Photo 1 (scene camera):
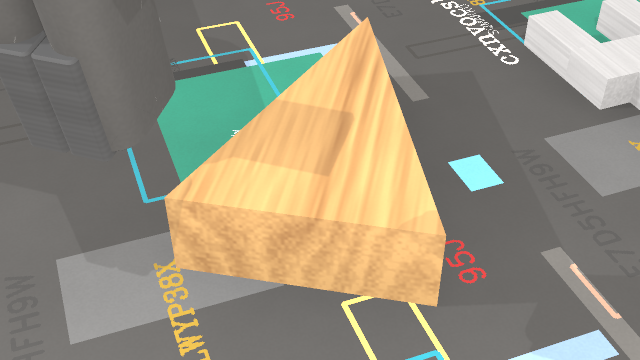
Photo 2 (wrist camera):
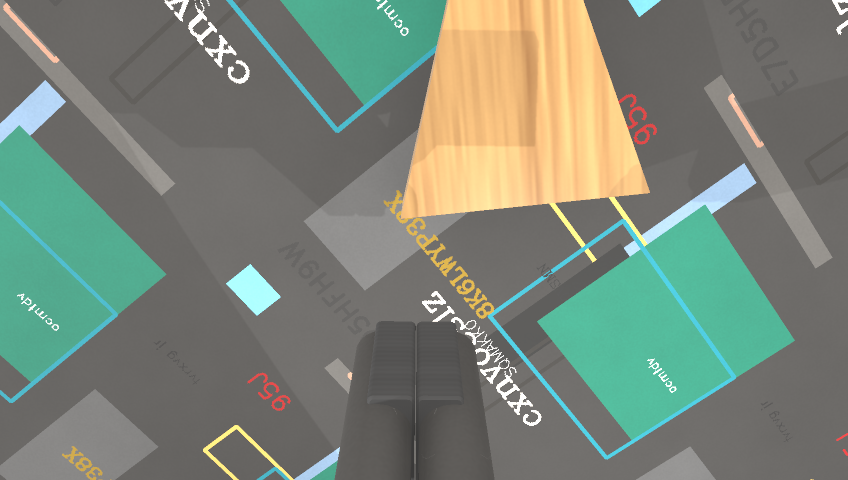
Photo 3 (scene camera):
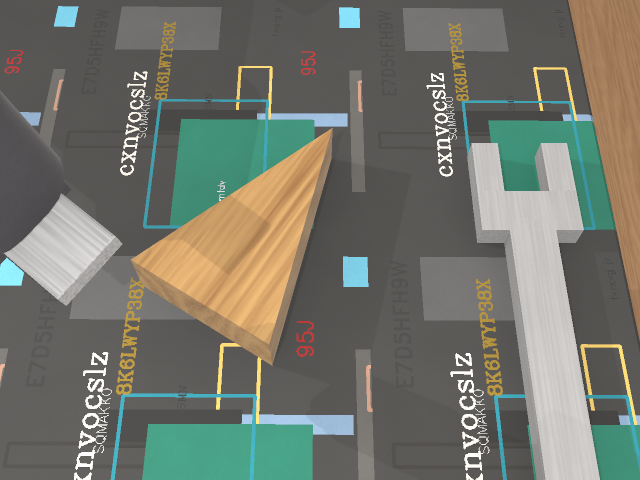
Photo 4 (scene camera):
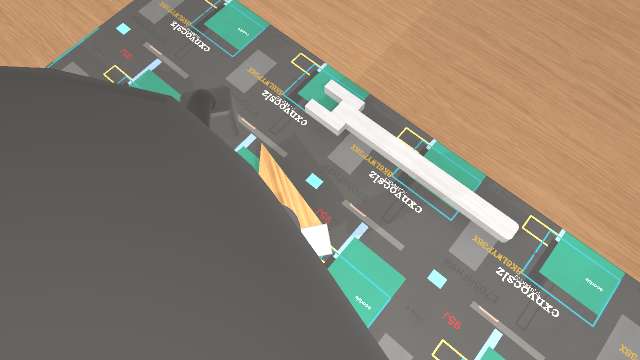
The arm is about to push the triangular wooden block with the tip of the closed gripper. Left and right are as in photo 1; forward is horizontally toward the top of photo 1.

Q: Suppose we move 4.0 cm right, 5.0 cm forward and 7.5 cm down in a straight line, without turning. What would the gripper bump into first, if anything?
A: The triangular wooden block
